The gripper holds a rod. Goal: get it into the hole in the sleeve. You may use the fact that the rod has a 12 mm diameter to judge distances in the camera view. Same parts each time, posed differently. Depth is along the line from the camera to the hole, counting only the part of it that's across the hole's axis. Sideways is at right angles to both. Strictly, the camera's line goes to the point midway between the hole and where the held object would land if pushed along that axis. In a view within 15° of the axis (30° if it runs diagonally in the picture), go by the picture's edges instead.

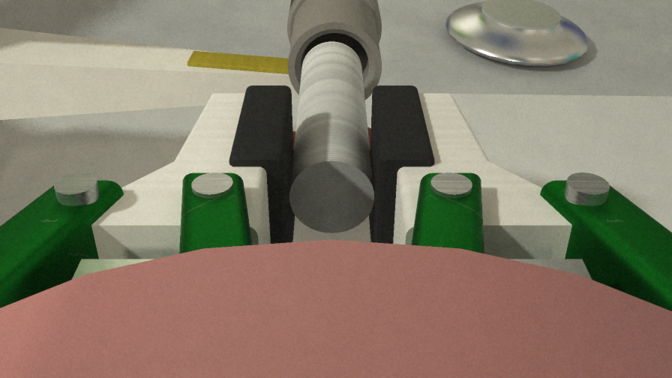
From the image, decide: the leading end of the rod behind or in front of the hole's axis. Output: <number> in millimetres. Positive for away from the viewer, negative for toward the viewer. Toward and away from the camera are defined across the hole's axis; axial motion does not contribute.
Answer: -1.9
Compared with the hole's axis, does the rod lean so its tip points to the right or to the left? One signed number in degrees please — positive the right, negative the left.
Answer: 0.0
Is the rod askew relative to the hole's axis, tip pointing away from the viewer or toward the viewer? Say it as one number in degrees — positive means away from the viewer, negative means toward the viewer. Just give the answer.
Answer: 0.0
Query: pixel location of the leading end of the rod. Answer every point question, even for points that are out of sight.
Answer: (331, 70)
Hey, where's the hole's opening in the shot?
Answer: (334, 68)

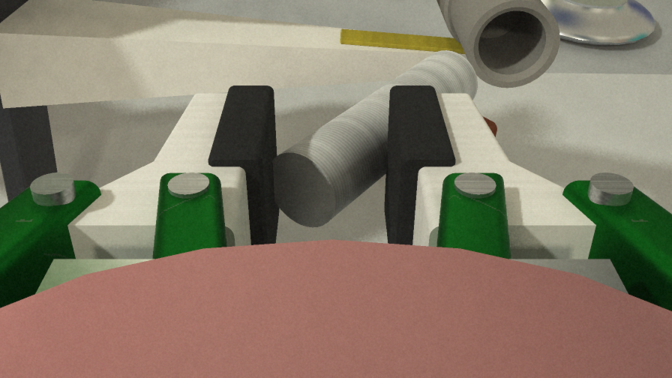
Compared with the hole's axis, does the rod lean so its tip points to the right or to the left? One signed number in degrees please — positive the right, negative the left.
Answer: 29.0
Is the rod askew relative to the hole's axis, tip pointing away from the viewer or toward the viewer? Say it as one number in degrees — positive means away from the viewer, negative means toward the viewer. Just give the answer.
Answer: 18.7
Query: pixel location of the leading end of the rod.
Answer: (448, 80)
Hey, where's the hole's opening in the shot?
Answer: (513, 45)

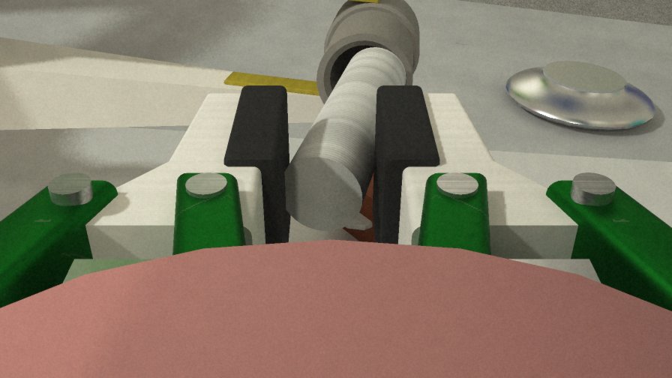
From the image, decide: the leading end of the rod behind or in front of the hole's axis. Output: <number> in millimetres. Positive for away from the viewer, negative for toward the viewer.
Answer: -2.3
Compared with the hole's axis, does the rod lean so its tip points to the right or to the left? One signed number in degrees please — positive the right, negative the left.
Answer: 5.2
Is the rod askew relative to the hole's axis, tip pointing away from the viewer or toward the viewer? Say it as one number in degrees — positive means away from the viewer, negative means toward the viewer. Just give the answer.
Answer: -5.7
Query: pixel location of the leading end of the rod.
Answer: (376, 76)
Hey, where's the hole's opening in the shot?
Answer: (364, 81)

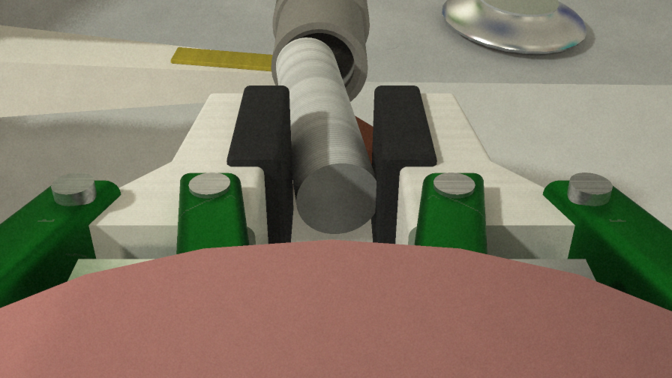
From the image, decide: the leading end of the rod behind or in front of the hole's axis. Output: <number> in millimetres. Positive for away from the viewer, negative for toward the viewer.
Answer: -1.4
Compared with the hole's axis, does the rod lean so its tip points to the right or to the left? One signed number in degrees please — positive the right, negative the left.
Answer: -7.2
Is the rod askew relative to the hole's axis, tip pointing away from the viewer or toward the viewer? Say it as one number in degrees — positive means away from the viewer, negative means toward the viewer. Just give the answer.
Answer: 0.5
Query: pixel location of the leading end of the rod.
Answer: (306, 66)
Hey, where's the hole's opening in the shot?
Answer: (319, 68)

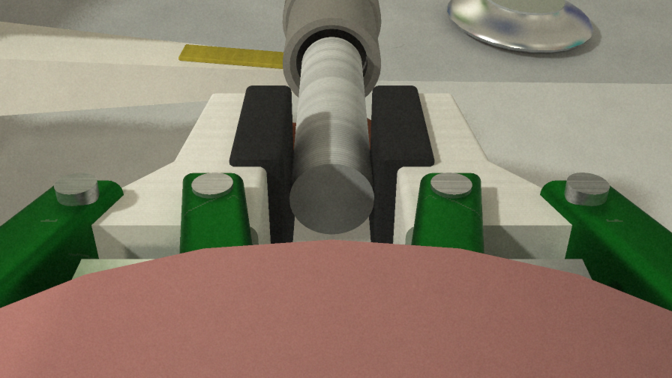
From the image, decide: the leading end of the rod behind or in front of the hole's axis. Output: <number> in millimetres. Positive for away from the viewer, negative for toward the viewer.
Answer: 0.0
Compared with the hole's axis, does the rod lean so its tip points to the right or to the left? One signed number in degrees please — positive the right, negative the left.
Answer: 0.0
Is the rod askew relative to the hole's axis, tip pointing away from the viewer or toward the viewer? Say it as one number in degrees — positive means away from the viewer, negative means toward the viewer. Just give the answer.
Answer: 0.0
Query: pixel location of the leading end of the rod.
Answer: (331, 65)
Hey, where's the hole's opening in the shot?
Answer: (331, 65)

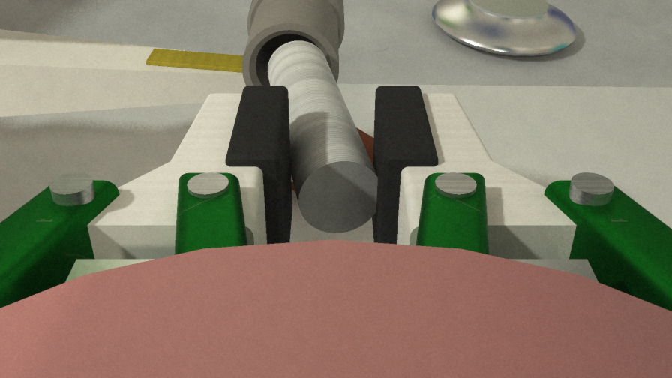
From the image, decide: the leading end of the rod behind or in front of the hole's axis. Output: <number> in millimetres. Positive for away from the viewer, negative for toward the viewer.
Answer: -1.2
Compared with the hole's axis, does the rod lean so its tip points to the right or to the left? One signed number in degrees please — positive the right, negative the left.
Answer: -9.4
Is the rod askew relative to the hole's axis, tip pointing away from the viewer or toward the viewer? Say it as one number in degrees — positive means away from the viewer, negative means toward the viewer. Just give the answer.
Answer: 2.0
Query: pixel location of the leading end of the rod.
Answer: (297, 69)
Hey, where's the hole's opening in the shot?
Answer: (290, 69)

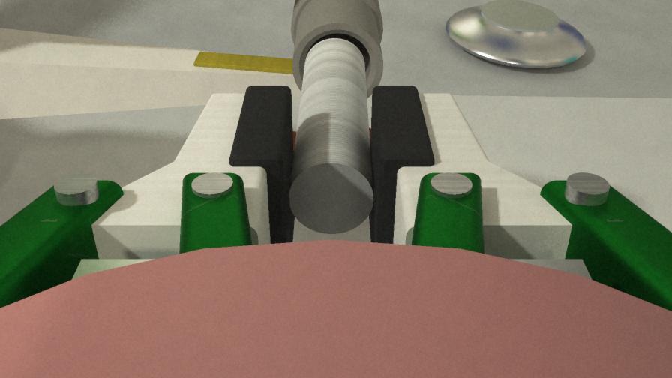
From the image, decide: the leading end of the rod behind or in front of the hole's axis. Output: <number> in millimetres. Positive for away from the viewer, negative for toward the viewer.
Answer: -4.3
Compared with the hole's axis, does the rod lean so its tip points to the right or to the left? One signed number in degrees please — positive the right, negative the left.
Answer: 0.9
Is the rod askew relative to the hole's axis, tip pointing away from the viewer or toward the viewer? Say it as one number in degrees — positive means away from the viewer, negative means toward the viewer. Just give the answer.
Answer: -1.5
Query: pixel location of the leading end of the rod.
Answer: (334, 67)
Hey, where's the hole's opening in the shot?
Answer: (337, 67)
